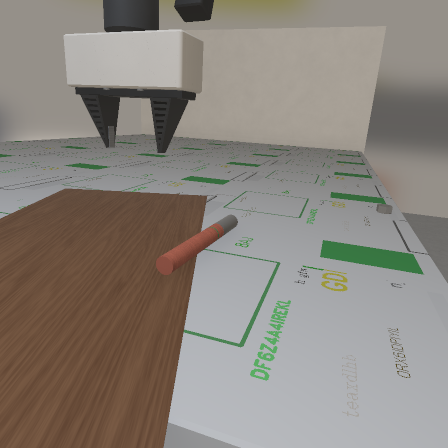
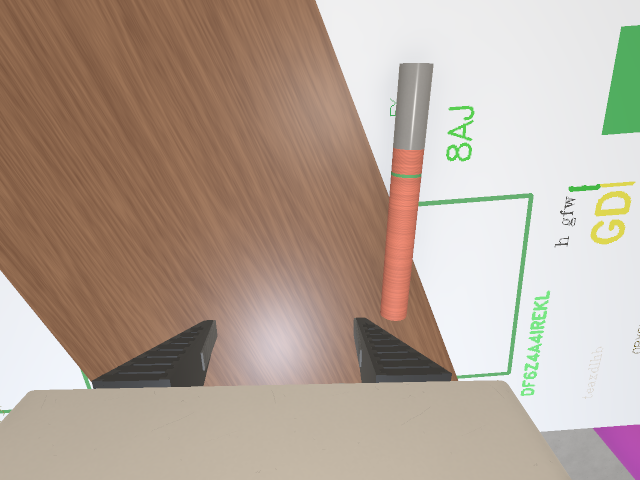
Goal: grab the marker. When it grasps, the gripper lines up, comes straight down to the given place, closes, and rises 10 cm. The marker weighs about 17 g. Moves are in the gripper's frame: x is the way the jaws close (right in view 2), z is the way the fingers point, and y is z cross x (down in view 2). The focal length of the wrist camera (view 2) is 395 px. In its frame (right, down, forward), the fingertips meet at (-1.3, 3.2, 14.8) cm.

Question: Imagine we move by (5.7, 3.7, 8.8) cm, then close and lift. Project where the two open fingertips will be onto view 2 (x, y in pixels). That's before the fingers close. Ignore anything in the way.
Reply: (347, 296) and (429, 295)

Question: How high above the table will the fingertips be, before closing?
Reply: 0.2 cm

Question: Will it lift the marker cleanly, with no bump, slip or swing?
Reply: Yes.

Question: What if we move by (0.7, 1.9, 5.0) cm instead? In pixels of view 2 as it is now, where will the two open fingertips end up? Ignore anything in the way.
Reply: (256, 303) and (356, 301)

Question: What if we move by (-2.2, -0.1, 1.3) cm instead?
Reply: (168, 308) and (296, 306)
